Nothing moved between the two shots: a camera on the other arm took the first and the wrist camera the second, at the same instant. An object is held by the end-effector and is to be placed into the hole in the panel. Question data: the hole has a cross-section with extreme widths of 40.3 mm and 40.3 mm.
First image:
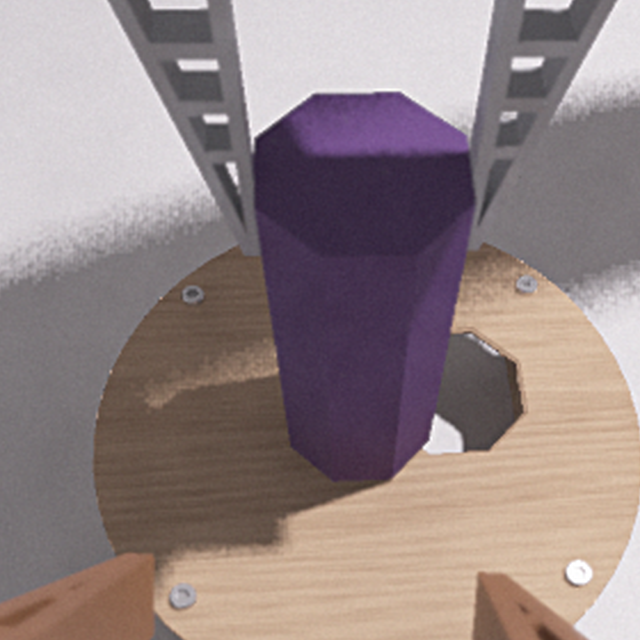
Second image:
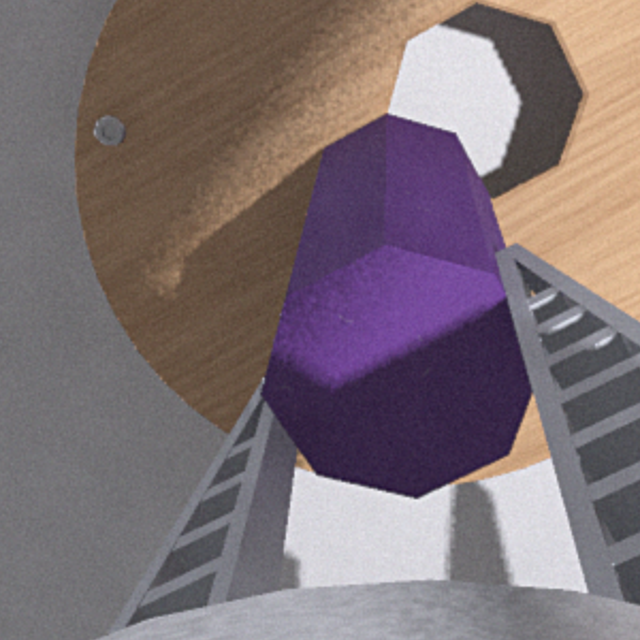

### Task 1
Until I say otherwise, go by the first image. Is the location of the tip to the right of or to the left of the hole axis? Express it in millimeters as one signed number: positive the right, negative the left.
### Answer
-25.1

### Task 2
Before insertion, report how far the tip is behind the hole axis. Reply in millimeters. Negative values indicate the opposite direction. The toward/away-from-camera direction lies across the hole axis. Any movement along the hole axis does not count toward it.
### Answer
-14.6

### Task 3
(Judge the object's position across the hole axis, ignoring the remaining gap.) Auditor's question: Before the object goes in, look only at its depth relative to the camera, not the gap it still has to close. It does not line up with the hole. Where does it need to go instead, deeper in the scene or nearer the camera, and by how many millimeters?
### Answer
Deeper in the scene, 14.6 mm
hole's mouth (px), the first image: [451, 388]
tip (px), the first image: [358, 418]
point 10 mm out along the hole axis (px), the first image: [456, 369]
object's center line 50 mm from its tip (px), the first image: [360, 305]
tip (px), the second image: [397, 203]
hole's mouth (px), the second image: [485, 105]
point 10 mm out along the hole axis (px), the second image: [489, 115]
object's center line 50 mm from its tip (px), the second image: [399, 284]
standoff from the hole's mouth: 1.7 mm
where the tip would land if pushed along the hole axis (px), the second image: [397, 201]
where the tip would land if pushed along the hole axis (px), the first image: [358, 421]

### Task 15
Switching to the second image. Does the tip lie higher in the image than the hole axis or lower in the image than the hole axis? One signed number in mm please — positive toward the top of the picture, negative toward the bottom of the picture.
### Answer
-21.6

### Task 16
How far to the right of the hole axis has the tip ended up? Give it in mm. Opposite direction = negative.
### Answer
-19.4

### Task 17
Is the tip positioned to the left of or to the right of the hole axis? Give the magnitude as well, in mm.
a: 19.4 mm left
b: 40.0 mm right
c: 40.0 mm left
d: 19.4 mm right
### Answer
a
